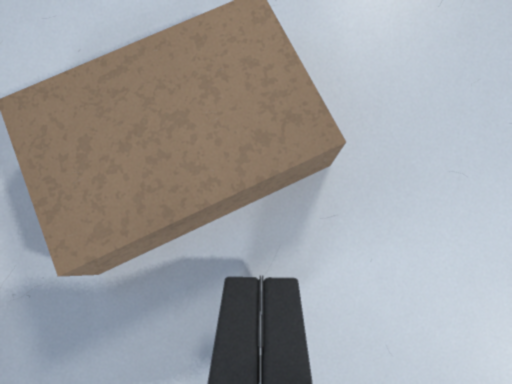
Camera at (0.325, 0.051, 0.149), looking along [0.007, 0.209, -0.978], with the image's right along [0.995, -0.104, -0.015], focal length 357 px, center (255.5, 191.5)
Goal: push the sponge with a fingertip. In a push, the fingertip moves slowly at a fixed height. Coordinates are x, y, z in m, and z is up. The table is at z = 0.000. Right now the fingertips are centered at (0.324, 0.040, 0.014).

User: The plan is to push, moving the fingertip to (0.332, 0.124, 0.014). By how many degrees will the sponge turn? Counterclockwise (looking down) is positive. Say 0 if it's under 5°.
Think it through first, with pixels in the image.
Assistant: The push goes from (261, 298) to (258, 84).
In the image, it goes mostly up.
The center of mass is at (177, 135).
The push's line passes right of the center of mass.
Pushing up, right of the center of mass, turns it counterclockwise.
Answer: 40

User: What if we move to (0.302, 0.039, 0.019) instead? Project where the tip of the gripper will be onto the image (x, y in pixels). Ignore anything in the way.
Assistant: (198, 310)

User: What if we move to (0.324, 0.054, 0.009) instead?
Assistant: (257, 259)
